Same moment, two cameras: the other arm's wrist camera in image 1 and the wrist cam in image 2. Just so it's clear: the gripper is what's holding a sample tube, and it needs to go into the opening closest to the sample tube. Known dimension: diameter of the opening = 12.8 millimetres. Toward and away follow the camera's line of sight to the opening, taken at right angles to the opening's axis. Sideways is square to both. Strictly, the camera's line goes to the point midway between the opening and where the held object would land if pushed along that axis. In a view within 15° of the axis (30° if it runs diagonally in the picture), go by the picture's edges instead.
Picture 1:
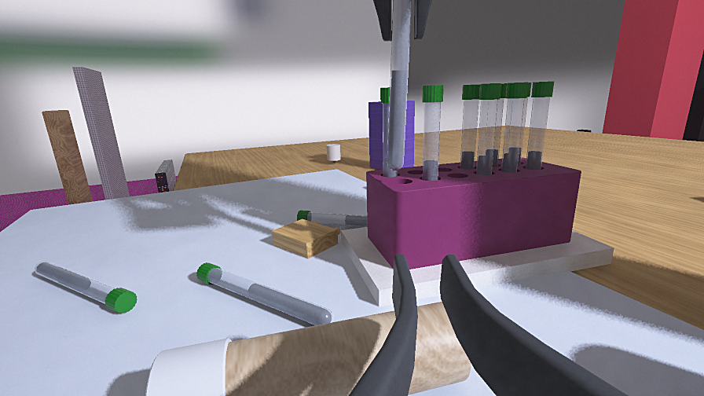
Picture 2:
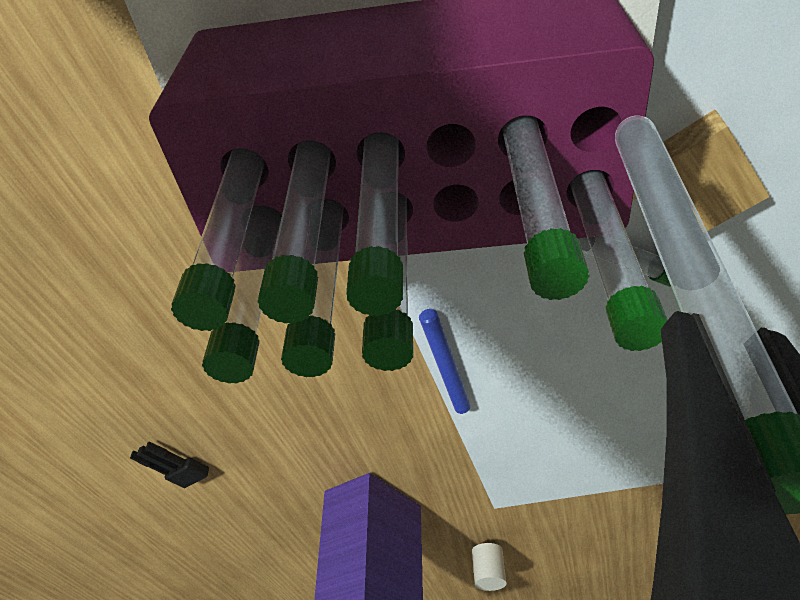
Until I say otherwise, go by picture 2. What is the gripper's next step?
Move the sample tube 7.6 mm left and 1.7 mm to the far side. Then guide it straight in.
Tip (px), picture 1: (395, 170)
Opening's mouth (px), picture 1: (401, 181)
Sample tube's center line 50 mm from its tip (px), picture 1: (399, 77)
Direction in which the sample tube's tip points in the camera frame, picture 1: [-0.01, 0.96, 0.29]
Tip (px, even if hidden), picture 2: (631, 126)
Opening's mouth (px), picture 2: (596, 129)
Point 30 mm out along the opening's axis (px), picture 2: (625, 199)
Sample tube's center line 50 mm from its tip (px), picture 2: (691, 262)
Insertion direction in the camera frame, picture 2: [0.00, -0.71, 0.71]
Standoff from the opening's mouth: 8.2 mm
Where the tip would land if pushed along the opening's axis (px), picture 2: (622, 109)
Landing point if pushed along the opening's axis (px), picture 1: (395, 184)
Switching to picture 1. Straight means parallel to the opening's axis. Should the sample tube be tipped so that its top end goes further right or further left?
left
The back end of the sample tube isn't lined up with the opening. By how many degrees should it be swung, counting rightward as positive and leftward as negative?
-2.4°
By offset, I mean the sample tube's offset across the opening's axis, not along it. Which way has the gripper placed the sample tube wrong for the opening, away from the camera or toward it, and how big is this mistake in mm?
Toward the camera, 6.8 mm.
